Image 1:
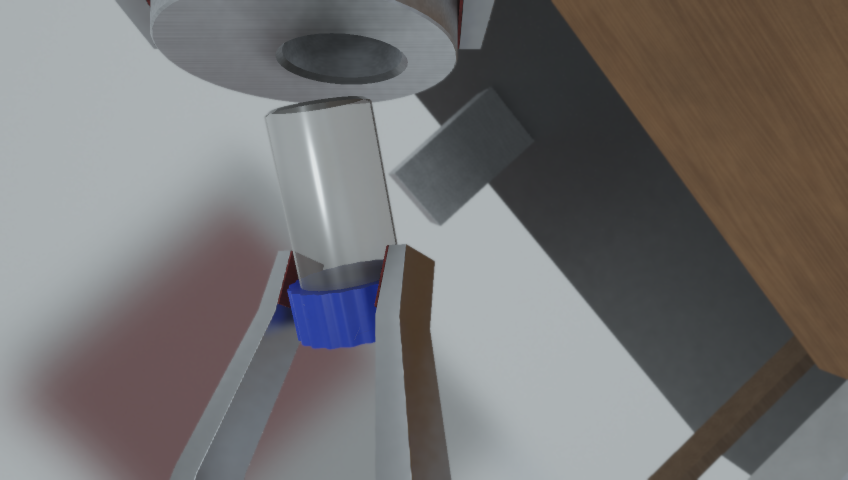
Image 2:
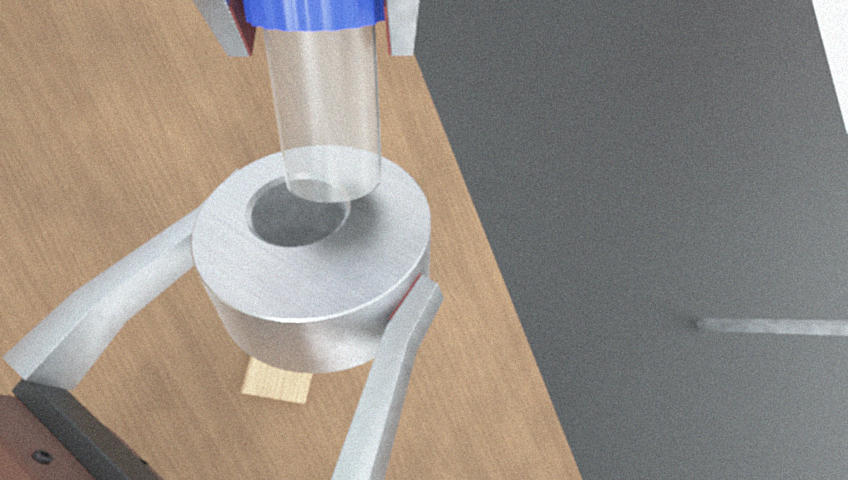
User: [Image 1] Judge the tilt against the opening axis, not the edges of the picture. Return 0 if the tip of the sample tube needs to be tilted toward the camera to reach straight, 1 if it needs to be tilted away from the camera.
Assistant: 1

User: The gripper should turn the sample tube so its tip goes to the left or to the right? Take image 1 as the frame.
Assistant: So the tip goes to the right.

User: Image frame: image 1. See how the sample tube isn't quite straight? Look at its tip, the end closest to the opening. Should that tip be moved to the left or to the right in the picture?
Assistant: Right

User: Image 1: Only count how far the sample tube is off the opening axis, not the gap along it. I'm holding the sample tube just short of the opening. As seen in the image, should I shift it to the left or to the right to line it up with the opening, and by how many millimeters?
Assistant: To the right, 6 mm

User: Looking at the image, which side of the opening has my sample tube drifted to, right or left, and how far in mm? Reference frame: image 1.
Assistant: Left, 6 mm

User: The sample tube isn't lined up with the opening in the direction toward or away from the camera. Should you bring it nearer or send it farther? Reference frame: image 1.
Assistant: Nearer
